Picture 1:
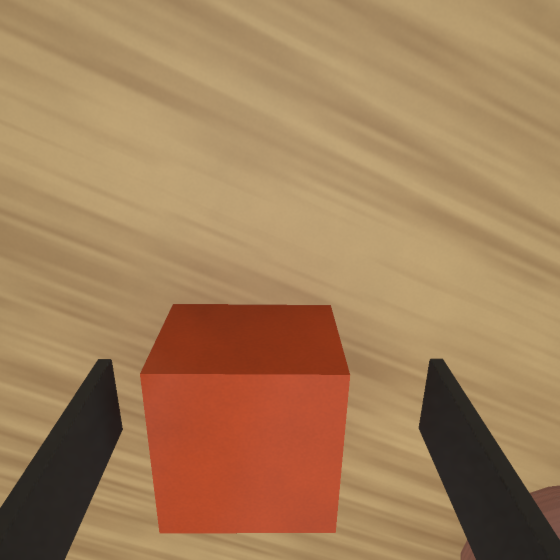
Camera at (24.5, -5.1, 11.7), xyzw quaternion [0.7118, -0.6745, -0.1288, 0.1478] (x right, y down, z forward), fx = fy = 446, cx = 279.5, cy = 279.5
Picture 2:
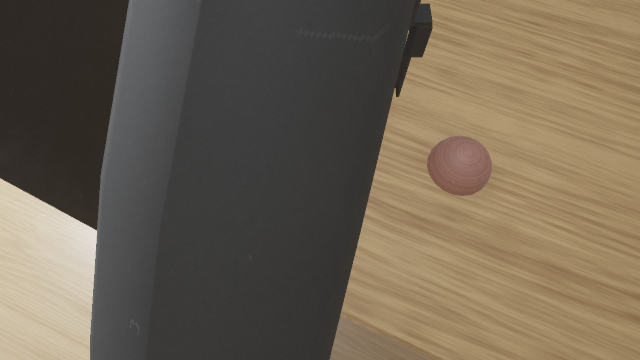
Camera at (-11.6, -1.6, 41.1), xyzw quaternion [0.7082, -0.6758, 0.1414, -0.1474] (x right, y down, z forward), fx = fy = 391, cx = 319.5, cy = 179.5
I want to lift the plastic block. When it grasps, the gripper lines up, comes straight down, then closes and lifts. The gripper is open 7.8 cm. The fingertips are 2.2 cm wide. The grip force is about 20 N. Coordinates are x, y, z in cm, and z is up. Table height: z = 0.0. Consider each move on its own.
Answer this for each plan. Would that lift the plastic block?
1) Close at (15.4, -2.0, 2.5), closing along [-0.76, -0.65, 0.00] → No.
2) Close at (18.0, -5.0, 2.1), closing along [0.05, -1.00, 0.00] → Yes.
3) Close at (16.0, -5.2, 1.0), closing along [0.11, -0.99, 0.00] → Yes.
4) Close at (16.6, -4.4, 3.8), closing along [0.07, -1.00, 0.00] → No.
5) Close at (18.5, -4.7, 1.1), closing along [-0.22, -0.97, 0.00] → Yes.
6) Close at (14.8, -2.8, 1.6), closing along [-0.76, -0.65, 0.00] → No.
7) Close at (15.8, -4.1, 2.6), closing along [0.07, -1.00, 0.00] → Yes.
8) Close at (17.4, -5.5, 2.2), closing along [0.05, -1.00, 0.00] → Yes.
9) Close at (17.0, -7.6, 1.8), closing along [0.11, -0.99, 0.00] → No.
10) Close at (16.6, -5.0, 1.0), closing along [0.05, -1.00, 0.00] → Yes.
